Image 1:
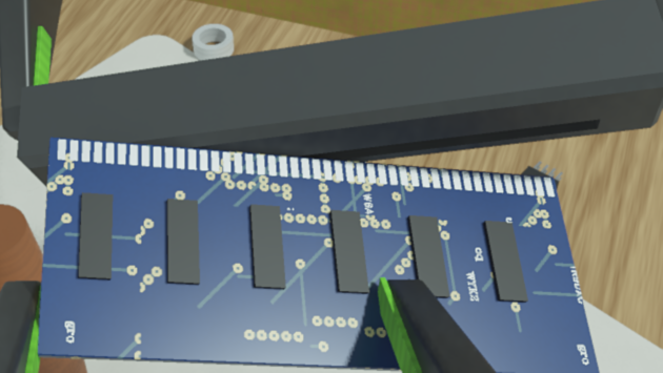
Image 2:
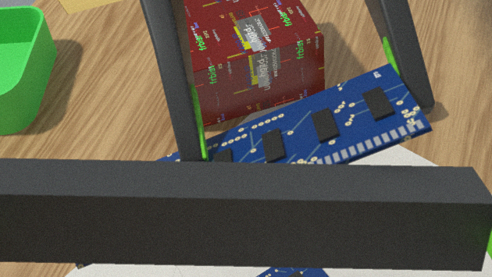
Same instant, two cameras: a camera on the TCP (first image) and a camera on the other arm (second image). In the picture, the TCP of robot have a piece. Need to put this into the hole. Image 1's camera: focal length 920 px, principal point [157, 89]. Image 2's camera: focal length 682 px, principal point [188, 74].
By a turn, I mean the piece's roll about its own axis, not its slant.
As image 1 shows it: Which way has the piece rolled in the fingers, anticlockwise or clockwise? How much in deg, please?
clockwise, 11 degrees
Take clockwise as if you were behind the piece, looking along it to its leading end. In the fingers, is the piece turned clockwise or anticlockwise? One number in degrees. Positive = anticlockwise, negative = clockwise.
-11
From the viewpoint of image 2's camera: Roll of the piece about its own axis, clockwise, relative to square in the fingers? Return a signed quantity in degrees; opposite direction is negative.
-11
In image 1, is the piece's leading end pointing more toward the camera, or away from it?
away
